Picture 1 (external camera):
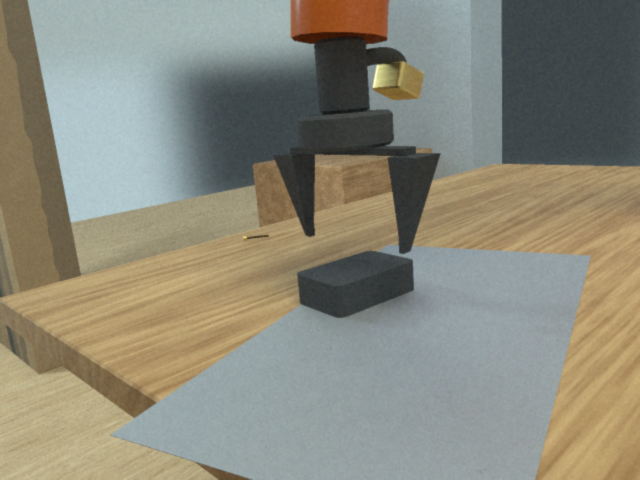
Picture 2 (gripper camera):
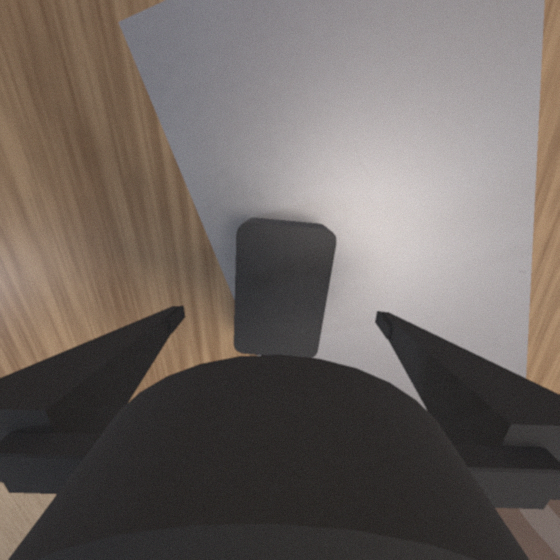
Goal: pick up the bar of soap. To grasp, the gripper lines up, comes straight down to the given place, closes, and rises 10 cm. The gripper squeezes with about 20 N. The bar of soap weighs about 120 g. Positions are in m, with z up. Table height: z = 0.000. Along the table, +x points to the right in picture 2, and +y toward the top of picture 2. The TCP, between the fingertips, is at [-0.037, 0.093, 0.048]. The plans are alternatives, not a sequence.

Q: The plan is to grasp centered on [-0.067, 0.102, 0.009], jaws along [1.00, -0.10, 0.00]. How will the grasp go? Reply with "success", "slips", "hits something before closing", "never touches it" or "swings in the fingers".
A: hits something before closing

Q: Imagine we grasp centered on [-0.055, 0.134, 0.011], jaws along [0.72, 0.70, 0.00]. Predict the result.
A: It slips out as the fingers close.

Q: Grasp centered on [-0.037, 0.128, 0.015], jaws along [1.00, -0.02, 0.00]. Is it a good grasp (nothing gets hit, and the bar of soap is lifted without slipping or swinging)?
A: Yes.

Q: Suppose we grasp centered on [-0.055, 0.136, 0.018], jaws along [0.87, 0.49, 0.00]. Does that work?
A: No

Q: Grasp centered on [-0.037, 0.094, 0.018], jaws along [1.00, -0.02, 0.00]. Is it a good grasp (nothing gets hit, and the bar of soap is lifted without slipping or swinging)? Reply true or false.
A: true

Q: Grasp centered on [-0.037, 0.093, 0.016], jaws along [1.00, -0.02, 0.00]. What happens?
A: It's held firmly, and lifts cleanly.

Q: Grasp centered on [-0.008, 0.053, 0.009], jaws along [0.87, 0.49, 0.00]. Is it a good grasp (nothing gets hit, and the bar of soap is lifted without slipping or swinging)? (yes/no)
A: no

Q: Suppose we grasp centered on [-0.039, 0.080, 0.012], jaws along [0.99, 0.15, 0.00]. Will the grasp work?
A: Yes.

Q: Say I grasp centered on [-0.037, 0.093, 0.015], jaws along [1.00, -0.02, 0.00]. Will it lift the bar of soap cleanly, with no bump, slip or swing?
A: Yes.

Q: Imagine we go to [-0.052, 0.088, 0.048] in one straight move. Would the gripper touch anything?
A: No.
